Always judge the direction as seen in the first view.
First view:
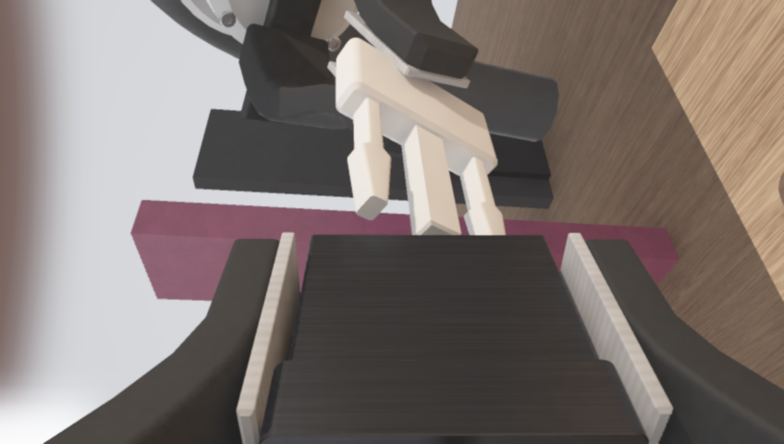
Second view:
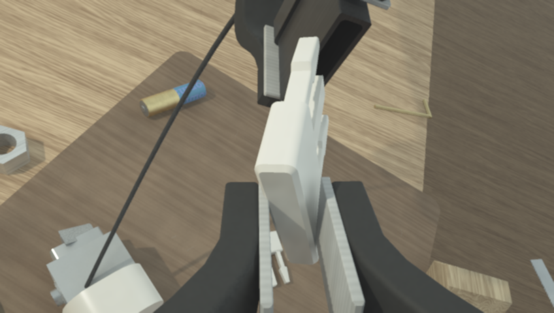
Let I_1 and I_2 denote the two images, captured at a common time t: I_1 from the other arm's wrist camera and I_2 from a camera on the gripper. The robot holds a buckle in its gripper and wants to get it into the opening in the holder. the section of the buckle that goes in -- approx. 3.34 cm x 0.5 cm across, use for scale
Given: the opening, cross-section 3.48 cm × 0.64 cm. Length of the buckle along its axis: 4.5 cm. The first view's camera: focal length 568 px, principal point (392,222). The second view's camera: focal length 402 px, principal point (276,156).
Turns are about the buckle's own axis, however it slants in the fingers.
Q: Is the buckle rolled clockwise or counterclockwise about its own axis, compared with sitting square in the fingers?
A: Clockwise
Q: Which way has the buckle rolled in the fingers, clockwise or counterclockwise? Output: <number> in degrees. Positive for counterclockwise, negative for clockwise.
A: -12.7
